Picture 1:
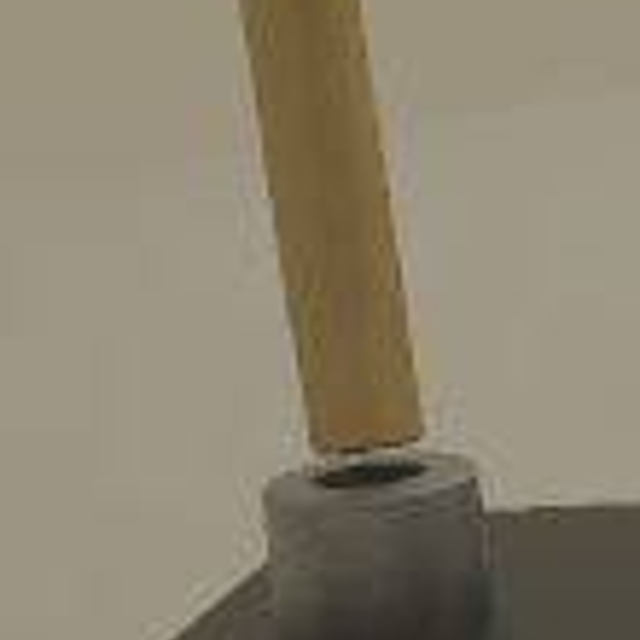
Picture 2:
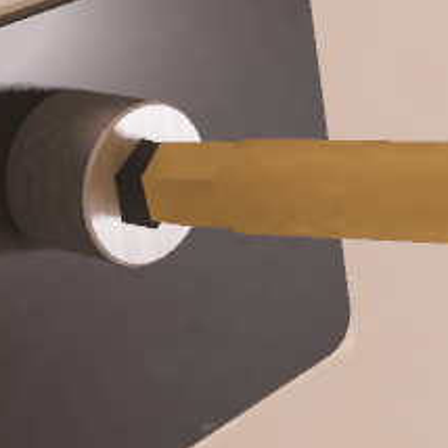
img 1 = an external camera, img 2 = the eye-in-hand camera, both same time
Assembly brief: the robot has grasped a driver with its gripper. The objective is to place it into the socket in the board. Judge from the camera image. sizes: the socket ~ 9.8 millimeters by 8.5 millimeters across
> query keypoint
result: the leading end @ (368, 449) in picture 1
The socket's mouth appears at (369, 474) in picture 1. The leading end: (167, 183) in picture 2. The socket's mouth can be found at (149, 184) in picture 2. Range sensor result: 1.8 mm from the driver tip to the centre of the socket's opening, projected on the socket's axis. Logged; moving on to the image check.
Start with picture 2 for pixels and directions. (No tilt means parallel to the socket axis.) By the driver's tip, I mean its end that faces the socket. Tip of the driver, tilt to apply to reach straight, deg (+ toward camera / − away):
-4°

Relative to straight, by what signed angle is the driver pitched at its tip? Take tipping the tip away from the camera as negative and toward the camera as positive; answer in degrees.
+4°

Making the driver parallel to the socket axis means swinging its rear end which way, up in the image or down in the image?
Down

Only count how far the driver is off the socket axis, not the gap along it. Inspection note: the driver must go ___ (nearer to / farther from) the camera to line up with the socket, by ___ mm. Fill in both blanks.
Nearer to, 0.6 mm
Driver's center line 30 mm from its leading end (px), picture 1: (309, 62)
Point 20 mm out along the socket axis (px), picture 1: (339, 218)
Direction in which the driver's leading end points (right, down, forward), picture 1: [0.15, 0.99, 0.01]
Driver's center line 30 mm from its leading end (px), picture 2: (419, 191)
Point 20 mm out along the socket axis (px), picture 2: (297, 213)
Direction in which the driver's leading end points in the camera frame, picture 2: [-0.85, 0.05, 0.53]
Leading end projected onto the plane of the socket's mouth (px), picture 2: (154, 180)
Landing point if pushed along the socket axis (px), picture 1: (371, 472)
